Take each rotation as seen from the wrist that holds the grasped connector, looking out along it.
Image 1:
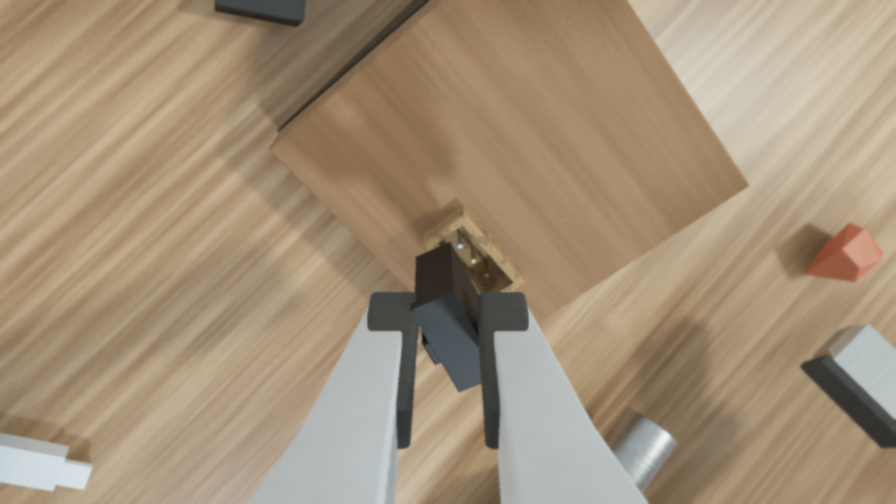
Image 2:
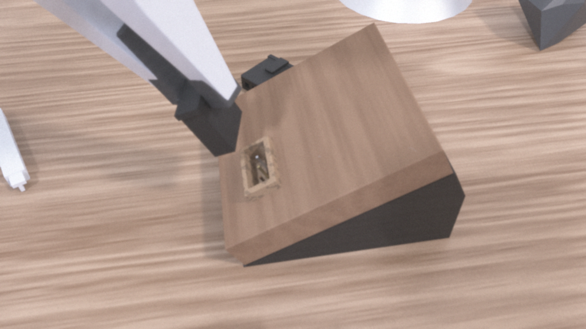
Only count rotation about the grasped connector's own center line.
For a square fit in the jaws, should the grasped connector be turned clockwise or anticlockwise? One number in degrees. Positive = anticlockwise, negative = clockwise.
-25

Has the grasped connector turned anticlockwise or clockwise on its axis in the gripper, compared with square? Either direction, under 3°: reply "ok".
anticlockwise
